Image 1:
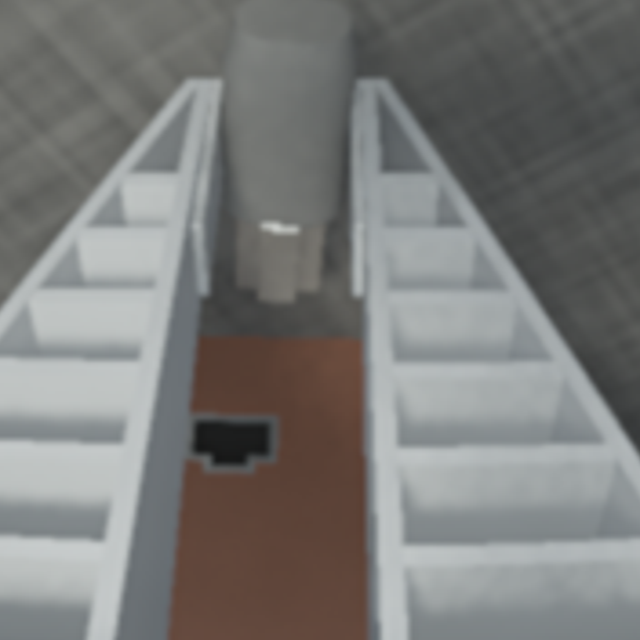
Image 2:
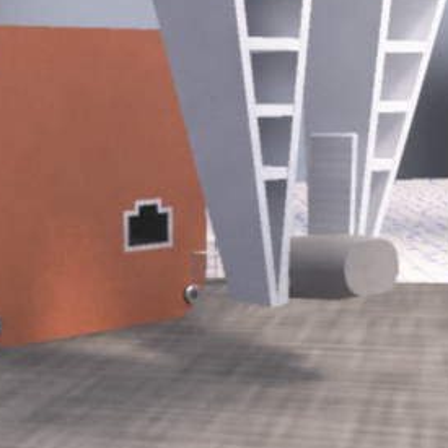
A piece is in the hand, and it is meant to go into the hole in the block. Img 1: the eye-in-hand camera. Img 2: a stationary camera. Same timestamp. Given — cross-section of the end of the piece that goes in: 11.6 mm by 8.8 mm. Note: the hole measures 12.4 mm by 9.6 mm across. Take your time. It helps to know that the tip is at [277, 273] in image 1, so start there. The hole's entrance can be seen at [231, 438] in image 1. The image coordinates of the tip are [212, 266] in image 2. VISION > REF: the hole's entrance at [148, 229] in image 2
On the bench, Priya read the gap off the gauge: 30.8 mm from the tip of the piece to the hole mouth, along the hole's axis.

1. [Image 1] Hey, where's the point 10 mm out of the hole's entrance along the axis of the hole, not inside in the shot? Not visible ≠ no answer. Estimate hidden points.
[229, 396]

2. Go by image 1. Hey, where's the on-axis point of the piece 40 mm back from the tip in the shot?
[291, 49]

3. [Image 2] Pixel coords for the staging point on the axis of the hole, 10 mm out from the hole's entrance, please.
[175, 232]

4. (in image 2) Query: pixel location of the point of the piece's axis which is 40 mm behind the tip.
[353, 267]

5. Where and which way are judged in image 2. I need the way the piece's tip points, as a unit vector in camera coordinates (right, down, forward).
[-0.53, -0.09, 0.84]

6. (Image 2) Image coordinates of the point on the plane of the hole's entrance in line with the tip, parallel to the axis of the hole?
[124, 253]

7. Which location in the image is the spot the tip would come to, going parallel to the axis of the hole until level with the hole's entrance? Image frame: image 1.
[279, 415]

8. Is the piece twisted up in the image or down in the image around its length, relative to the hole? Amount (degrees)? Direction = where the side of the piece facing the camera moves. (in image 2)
0°

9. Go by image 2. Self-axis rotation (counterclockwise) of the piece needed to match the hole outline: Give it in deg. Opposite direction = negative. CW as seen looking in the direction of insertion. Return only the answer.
0

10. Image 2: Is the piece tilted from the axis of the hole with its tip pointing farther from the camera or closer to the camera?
farther

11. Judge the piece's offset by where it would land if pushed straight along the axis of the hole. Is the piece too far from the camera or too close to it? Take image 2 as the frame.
Too close to the camera, by 6.2 mm.

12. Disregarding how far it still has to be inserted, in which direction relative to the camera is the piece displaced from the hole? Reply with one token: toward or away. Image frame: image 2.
toward

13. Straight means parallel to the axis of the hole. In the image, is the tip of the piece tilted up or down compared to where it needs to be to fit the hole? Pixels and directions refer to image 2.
down

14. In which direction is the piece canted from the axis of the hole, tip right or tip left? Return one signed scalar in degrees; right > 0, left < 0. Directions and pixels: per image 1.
-2

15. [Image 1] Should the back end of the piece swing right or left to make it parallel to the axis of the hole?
left

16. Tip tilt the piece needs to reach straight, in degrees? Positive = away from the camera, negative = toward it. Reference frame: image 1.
-6°

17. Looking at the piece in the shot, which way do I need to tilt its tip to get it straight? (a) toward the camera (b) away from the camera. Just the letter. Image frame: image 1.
a

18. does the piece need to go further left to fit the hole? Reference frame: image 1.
yes

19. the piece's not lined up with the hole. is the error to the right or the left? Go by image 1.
to the right
